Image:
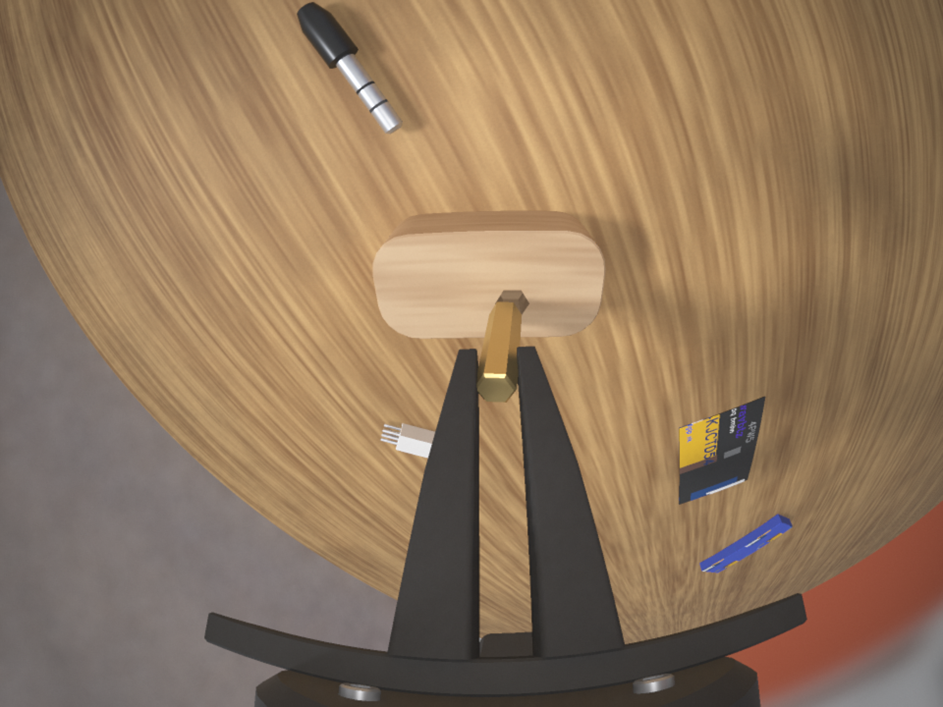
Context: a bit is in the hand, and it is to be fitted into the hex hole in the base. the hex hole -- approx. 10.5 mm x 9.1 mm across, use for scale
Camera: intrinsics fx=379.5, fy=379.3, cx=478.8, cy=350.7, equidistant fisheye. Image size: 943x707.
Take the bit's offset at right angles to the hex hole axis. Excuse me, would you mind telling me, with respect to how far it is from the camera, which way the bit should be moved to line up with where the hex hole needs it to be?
Nearer the camera
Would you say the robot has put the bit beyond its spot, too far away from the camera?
Yes
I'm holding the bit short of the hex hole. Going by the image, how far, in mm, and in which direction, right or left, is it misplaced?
2.2 mm, left
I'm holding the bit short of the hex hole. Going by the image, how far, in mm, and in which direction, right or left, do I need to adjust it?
2.2 mm, right
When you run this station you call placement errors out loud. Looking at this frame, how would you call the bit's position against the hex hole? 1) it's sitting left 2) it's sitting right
1
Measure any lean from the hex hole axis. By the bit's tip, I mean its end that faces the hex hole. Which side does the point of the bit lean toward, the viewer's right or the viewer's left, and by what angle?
The viewer's right, 5°
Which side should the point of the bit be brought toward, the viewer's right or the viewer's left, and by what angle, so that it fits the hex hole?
The viewer's left, 5°
